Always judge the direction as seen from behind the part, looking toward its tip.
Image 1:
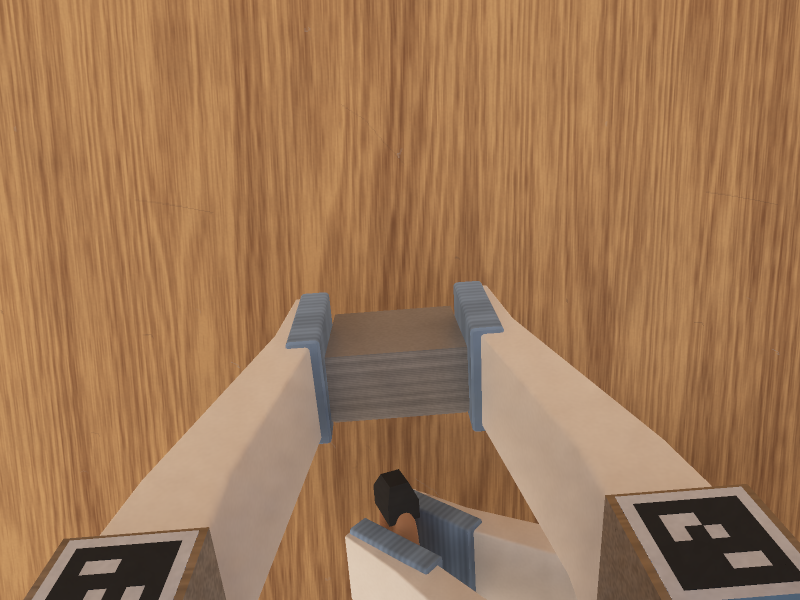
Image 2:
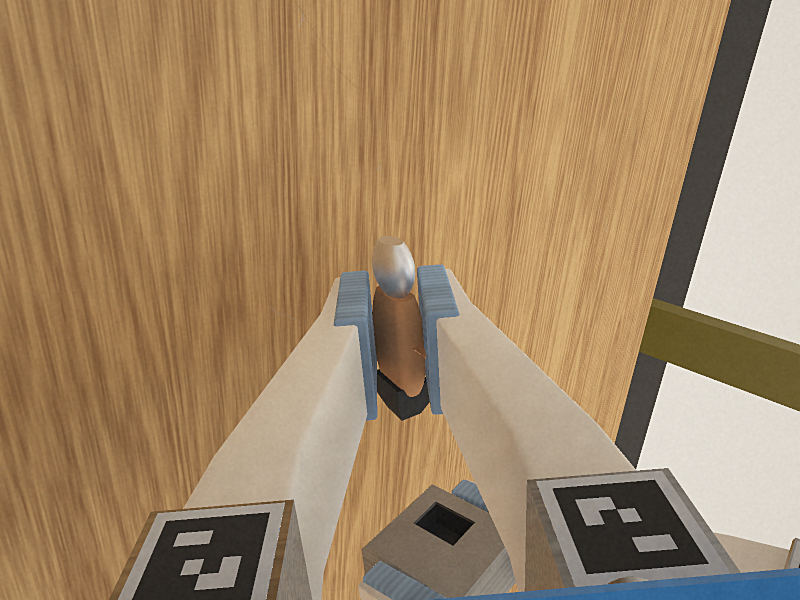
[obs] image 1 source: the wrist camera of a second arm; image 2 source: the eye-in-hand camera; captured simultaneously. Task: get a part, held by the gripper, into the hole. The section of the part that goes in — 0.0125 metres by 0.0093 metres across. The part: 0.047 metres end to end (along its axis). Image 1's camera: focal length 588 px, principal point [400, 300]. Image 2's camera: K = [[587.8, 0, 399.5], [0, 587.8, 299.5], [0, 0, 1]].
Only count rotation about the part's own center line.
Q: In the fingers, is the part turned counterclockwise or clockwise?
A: Counterclockwise

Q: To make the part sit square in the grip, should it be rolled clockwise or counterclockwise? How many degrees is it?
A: Clockwise, 28°

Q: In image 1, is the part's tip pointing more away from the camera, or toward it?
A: Toward
